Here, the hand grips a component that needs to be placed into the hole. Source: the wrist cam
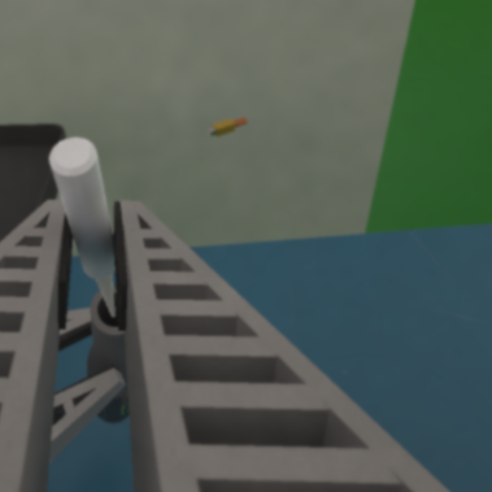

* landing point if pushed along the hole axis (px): [113, 328]
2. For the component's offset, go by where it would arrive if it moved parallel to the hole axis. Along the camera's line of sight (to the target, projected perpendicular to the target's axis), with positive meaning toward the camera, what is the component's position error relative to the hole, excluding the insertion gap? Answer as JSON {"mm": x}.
{"mm": 5.8}
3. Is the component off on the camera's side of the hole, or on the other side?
the camera's side
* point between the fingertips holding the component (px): [93, 220]
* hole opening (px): [114, 309]
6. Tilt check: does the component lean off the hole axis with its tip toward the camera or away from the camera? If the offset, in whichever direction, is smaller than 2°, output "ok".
ok
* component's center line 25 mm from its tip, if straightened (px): [113, 280]
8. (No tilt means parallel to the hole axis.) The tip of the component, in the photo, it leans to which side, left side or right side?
right
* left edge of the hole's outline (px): [97, 309]
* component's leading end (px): [113, 315]
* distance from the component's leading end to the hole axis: 5.8 mm
